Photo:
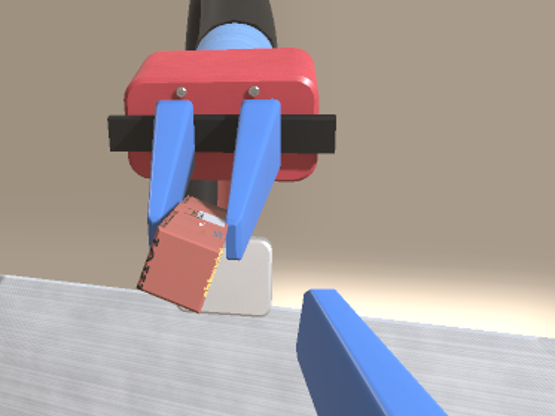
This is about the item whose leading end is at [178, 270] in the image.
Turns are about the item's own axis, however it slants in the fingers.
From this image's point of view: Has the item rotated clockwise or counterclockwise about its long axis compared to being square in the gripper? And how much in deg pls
clockwise, 19°
